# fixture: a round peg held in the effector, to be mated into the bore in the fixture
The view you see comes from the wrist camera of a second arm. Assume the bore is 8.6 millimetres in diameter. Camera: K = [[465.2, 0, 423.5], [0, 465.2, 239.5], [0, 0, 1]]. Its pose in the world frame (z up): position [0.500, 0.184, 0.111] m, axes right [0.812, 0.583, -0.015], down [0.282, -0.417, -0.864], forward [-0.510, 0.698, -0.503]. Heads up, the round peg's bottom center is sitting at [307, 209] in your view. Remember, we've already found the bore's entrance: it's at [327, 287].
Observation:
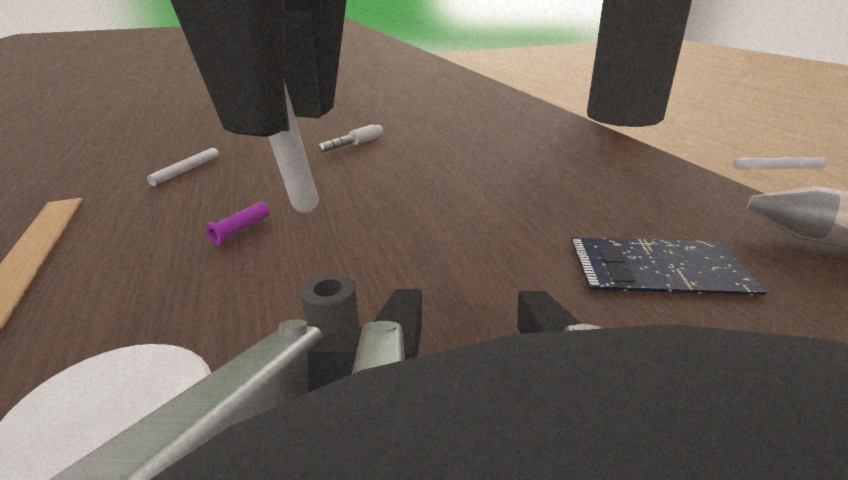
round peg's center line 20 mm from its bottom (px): [286, 141]
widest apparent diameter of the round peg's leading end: 12 px
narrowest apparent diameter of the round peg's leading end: 7 px
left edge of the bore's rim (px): [313, 290]
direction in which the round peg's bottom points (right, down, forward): [0.09, 0.75, 0.66]
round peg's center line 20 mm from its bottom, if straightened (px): [296, 134]
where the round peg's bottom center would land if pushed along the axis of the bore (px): [321, 292]

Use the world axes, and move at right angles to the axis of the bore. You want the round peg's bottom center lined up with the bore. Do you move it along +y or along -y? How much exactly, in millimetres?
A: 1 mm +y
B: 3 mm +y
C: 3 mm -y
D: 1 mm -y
B

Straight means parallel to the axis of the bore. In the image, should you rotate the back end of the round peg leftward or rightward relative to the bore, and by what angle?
Rightward, 7°

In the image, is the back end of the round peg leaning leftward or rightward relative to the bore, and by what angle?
Leftward, 7°

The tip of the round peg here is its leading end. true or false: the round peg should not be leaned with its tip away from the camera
true

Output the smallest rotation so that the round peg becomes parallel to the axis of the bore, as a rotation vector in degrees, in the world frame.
[-11, -3, 0]

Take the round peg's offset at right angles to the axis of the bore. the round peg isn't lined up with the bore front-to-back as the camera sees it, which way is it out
forward, toward the camera

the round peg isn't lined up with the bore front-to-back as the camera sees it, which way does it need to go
back, away from the camera

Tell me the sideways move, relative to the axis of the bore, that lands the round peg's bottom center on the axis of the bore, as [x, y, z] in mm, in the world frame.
[-0.2, 2.9, 0.0]

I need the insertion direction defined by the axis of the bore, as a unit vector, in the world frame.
[0.00, 0.00, -1.00]
